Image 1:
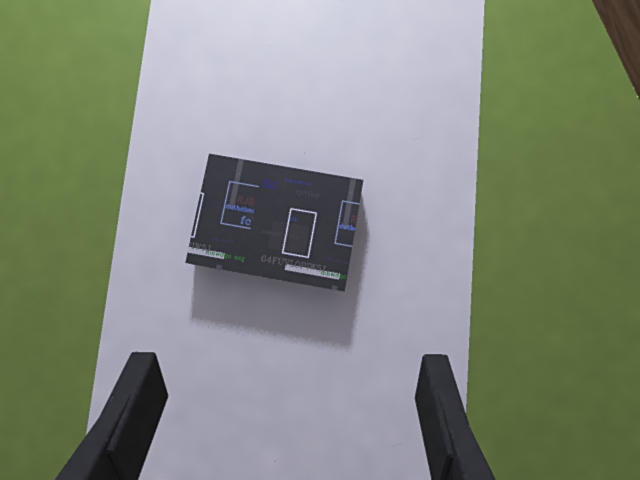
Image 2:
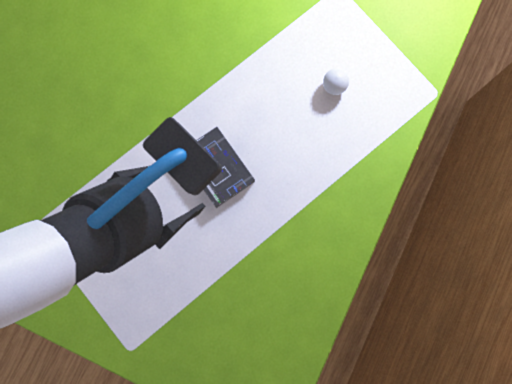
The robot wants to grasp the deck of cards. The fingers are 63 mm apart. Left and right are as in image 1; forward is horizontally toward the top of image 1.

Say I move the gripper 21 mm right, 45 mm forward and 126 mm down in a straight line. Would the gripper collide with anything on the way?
No.
